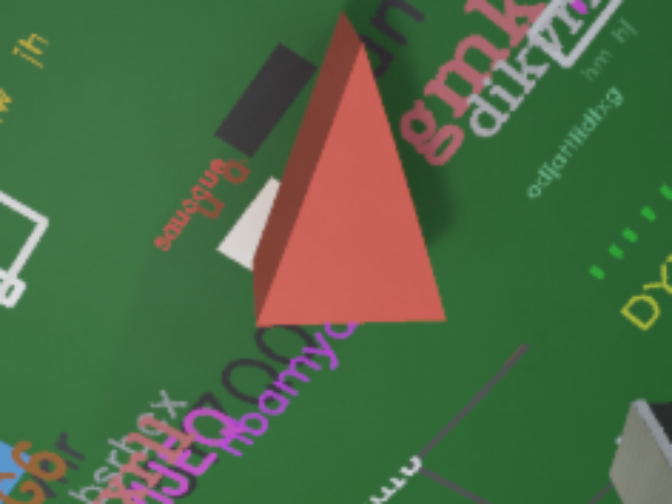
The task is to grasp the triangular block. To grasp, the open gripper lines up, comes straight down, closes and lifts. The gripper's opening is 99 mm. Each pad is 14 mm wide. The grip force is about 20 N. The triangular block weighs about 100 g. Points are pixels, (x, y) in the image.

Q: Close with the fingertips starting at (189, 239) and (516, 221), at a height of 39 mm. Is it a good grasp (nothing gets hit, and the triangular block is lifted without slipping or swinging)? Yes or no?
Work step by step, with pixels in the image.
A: Way in: clear.
The fingers overlap it by 3 mm from their tips.
Width at the pads: 43 mm
Once gripped, the pads press on it about 20° from head-on.
Weight: about 100 g
Center of mass: (347, 207), 1 mm horizontally from the middle of where it's gripped
The pads can hold that.
Answer: Yes
